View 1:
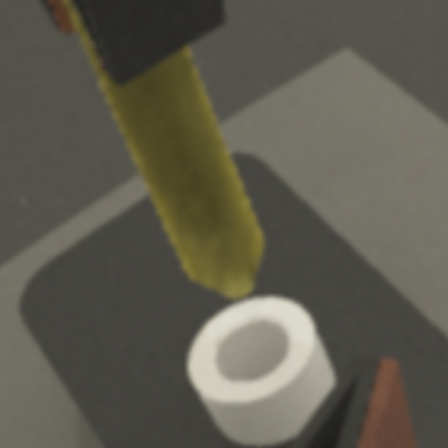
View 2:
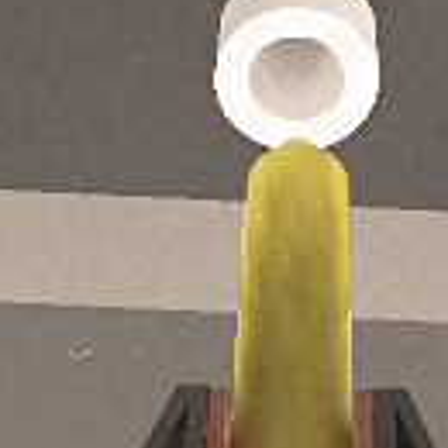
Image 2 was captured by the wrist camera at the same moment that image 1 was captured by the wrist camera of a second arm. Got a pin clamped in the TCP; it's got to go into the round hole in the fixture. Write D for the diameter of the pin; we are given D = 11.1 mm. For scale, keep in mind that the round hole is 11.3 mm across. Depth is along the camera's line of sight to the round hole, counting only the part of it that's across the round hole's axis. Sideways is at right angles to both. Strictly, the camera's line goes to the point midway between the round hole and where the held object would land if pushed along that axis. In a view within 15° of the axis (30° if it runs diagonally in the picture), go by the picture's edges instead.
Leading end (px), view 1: (239, 287)
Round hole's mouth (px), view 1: (250, 348)
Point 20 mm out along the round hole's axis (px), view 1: (203, 249)
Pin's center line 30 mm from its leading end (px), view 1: (166, 118)
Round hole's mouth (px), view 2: (296, 81)
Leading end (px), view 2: (298, 151)
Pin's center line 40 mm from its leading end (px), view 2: (292, 403)
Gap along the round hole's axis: 10.4 mm
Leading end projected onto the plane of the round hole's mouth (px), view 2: (300, 99)
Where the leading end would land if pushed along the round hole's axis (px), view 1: (262, 337)
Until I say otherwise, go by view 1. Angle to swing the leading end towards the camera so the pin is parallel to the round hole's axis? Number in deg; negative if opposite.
0
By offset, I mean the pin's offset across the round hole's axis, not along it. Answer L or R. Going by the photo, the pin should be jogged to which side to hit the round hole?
L
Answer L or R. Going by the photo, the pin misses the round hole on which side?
R
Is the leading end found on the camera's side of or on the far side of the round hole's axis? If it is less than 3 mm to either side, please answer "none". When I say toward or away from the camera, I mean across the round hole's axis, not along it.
none
